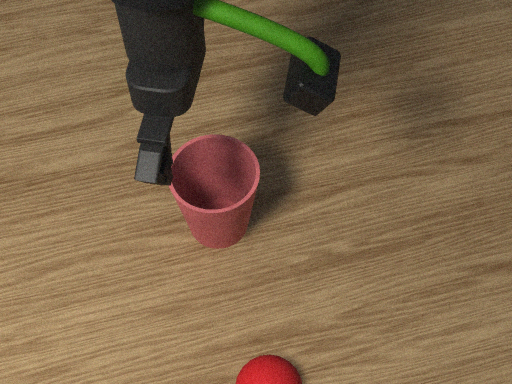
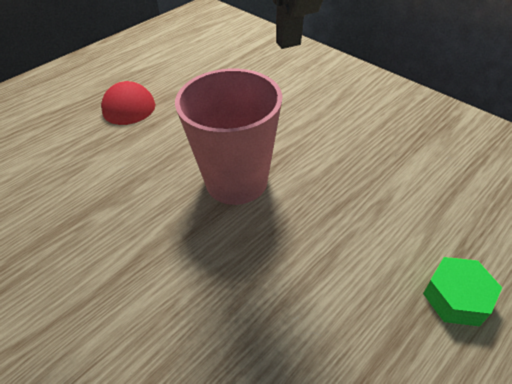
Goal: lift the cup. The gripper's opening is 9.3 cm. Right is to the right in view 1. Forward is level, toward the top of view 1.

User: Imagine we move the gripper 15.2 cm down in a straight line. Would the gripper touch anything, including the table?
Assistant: Yes
